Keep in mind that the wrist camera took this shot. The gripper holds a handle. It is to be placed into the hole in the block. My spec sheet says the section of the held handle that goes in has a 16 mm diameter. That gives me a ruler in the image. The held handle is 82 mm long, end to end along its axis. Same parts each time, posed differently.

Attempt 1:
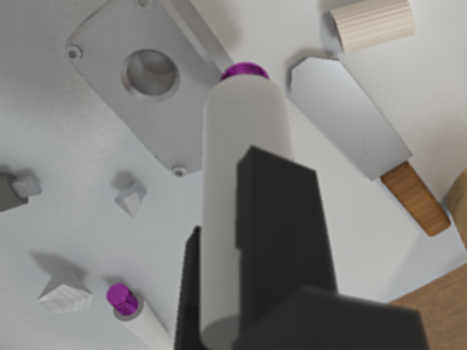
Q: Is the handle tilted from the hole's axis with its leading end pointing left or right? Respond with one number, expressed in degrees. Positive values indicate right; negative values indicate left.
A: -1
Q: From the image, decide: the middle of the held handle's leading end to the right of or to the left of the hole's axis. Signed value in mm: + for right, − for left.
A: +30.1
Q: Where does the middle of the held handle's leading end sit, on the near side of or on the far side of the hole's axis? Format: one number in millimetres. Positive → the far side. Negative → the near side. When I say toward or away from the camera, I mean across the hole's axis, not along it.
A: -9.0
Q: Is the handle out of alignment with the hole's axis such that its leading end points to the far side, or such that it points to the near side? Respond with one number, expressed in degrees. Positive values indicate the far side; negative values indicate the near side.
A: +3
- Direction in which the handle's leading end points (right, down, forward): [-0.01, -0.56, 0.83]
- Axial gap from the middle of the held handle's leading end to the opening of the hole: 5.4 mm

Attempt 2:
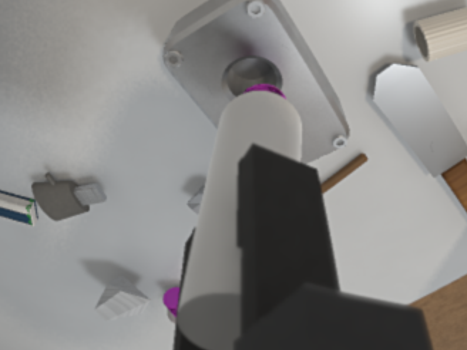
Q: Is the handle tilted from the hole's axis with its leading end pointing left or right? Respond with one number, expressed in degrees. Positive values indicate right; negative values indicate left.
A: +5
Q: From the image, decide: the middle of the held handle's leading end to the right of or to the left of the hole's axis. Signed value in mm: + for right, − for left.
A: +3.5
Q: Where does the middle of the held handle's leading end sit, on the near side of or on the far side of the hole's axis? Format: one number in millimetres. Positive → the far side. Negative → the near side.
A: +3.2
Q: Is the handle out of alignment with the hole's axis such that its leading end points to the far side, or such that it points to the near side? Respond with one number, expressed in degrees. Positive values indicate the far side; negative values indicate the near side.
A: +11
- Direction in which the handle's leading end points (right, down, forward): [0.10, -0.44, 0.89]
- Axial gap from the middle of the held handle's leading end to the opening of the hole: 9.4 mm

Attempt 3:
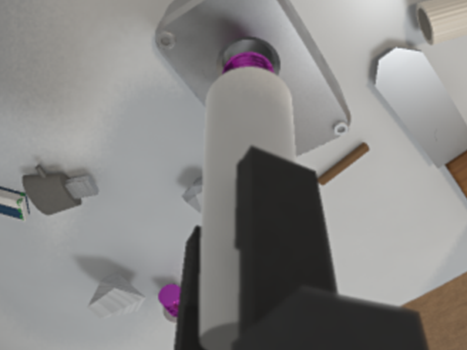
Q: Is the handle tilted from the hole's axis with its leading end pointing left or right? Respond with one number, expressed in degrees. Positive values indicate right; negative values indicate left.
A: 0
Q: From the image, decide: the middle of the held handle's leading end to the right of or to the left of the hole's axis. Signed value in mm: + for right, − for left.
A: 0.0
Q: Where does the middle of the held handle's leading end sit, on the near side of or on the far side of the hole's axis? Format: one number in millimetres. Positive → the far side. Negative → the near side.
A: 0.0
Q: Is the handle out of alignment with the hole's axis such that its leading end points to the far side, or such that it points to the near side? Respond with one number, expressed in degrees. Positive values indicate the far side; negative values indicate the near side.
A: 0
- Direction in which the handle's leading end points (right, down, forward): [0.00, -0.61, 0.80]
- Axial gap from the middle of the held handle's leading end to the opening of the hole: 5.3 mm

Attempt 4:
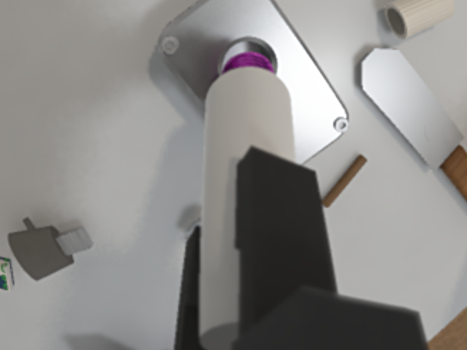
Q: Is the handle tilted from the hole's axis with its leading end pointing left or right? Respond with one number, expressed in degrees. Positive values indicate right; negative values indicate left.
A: +8
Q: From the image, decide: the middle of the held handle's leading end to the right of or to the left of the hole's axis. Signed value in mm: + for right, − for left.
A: -1.9
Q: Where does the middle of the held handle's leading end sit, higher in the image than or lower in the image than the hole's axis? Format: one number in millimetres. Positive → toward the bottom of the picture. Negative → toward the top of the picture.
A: +0.3
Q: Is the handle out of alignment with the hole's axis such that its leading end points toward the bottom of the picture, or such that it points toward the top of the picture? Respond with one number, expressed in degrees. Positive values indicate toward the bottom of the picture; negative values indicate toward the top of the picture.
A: -18
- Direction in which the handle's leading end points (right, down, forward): [0.00, -0.61, 0.80]
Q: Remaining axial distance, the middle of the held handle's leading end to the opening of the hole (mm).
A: Unclear from nearly end-on: probably 6 to 20 mm. A look from the side would settle it.

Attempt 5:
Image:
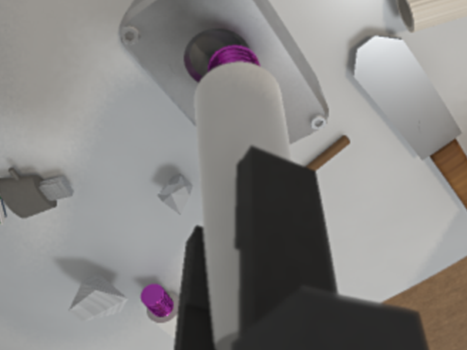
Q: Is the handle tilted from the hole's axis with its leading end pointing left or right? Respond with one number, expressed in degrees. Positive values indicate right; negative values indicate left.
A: -2
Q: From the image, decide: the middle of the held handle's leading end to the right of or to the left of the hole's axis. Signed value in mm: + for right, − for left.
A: +4.9
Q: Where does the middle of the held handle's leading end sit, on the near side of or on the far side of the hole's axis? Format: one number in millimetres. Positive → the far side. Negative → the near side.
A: +2.3
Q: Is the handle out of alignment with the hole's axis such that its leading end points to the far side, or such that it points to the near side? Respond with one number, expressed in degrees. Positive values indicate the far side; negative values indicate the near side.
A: -1
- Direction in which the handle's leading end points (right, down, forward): [-0.08, -0.64, 0.77]
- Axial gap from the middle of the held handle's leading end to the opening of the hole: 0.7 mm

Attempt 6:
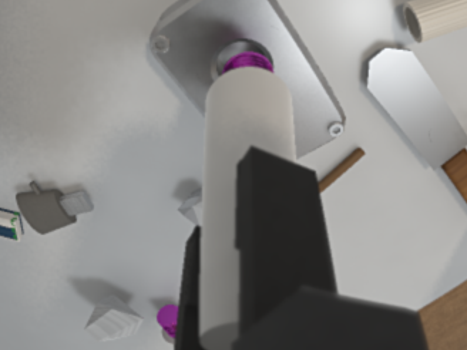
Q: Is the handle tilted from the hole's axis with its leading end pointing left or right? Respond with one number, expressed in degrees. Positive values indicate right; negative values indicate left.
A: +3
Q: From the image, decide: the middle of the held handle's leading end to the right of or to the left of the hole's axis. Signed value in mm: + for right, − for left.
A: +1.8
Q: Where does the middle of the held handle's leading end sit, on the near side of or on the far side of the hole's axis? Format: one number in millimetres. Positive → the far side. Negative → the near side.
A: -0.7
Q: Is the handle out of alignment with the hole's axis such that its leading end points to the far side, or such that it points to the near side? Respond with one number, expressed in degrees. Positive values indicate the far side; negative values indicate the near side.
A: -4
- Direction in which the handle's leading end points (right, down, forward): [0.00, -0.61, 0.80]
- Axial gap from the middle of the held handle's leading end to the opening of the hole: 6.7 mm

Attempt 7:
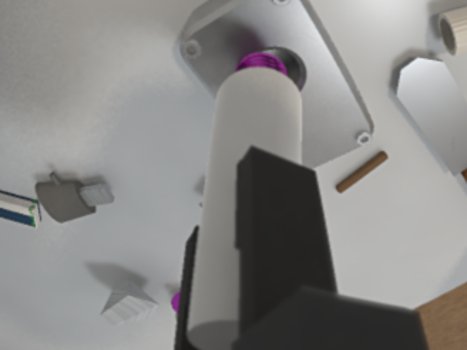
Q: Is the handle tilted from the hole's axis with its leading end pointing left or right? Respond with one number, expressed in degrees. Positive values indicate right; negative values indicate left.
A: +4
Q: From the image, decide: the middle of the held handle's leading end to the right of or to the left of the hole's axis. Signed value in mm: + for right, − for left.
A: -4.1
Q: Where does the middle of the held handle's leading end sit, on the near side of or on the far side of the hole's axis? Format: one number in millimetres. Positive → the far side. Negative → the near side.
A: -2.4
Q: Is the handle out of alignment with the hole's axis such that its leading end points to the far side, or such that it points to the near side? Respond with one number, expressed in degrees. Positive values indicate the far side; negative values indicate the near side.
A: 0
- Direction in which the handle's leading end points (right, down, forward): [0.07, -0.60, 0.80]
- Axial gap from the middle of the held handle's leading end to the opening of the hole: 2.5 mm

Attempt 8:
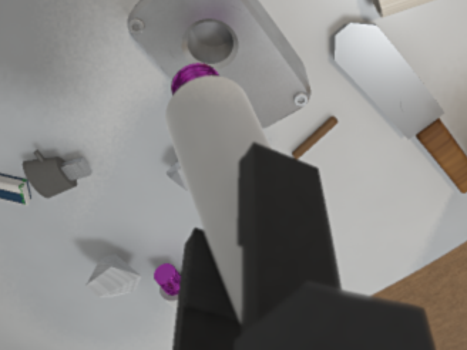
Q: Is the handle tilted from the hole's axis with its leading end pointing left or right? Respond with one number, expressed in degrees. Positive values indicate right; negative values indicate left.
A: -16
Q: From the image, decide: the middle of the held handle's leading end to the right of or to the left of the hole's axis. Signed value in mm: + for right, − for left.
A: -1.9
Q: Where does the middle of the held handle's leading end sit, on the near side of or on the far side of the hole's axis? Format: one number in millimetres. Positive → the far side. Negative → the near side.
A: +2.8
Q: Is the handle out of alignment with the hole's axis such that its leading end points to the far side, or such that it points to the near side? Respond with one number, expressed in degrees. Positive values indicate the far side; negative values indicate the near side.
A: +6
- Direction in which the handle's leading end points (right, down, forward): [-0.28, -0.55, 0.78]
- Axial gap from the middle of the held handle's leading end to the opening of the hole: 24.5 mm
